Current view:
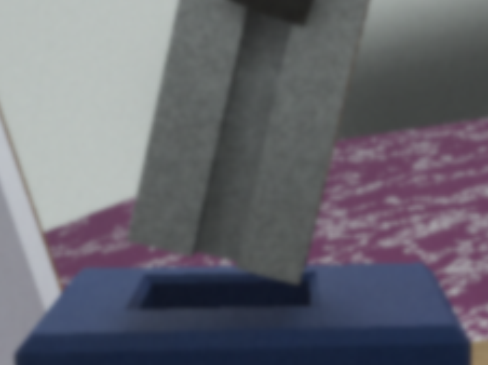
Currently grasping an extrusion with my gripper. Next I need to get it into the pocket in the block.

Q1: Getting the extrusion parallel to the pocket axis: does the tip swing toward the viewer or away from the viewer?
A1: away
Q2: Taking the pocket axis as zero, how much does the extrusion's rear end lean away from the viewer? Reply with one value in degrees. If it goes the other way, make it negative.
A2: 2.3
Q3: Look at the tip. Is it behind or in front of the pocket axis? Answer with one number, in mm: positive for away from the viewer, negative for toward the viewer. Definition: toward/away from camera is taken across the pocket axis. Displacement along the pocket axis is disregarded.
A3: -6.7
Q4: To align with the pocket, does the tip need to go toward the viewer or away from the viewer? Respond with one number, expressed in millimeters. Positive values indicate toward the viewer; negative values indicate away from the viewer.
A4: -6.7
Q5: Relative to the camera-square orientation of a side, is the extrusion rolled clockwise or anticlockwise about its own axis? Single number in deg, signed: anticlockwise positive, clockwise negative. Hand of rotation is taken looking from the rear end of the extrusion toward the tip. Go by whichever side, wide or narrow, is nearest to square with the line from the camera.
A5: -4.4
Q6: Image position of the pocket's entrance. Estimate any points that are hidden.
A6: (227, 289)
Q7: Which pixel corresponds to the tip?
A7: (222, 253)
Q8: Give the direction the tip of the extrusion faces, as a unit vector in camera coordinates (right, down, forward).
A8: [-0.26, 0.95, 0.19]
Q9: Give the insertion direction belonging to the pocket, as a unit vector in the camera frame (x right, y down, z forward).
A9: [-0.01, 0.96, 0.28]
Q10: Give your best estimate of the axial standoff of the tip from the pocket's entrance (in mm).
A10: 5.7 mm
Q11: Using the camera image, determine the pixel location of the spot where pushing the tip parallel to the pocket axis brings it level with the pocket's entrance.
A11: (224, 300)
